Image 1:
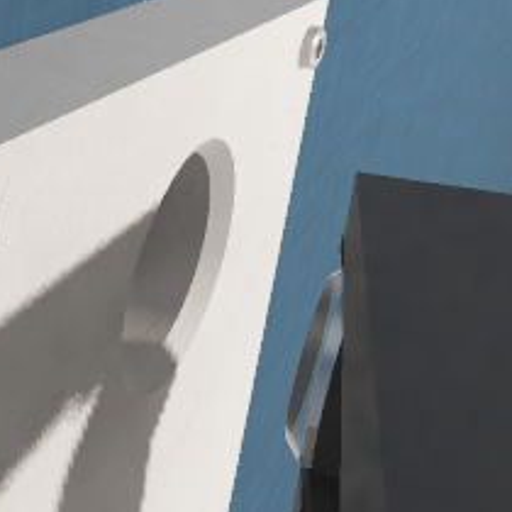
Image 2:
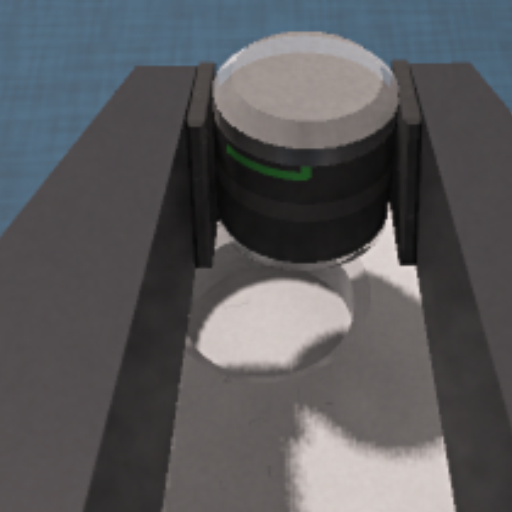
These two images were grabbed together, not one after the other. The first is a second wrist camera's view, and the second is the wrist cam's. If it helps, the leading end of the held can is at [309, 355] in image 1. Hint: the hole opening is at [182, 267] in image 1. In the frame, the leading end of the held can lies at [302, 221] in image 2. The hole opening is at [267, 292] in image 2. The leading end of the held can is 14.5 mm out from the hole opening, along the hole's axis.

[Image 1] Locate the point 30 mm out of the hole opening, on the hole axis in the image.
[476, 363]
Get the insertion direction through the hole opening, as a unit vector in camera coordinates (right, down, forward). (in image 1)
[-0.92, -0.24, 0.31]
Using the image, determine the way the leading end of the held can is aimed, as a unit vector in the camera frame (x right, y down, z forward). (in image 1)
[-0.95, -0.25, 0.21]
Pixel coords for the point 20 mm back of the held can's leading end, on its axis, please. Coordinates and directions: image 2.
[306, 87]
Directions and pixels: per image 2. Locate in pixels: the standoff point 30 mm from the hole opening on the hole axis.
[258, 127]
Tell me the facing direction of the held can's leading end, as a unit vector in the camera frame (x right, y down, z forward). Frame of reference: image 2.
[-0.03, 0.76, 0.64]
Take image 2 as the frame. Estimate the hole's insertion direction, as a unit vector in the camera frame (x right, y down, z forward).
[0.00, 0.70, 0.72]
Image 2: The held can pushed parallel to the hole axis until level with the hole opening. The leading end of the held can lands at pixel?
[303, 293]
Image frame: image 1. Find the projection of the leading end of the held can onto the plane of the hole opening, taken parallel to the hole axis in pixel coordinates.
[175, 309]
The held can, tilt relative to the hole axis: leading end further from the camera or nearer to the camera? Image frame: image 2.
Nearer
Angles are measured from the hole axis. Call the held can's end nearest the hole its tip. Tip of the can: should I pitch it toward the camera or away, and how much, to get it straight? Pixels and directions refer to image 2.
Away, 6°
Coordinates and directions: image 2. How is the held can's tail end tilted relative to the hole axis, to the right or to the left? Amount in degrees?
Right, 2°
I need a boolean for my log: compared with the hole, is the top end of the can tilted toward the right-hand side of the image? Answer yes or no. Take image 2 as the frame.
yes
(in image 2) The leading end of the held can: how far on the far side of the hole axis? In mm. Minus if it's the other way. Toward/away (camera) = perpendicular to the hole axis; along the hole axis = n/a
0
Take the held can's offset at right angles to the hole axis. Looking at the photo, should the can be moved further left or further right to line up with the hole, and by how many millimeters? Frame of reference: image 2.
Further left, 5 mm
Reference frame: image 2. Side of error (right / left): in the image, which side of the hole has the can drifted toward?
Right
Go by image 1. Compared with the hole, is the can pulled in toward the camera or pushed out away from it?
Pushed out
